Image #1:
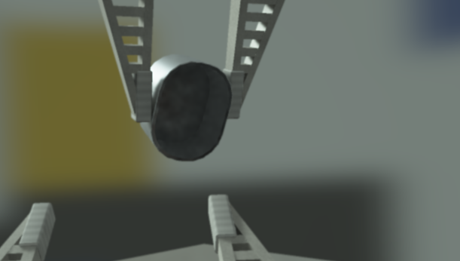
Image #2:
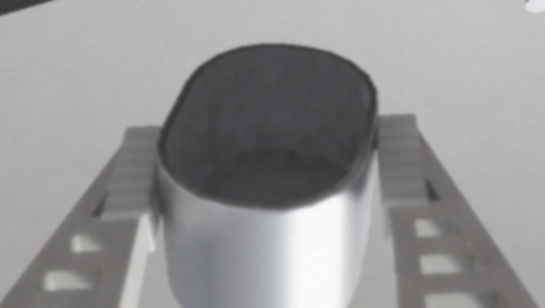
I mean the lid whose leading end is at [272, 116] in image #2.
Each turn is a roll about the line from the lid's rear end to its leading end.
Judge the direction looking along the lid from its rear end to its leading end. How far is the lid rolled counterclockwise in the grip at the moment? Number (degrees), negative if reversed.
+11
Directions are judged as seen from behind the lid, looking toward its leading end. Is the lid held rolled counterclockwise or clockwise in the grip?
counterclockwise
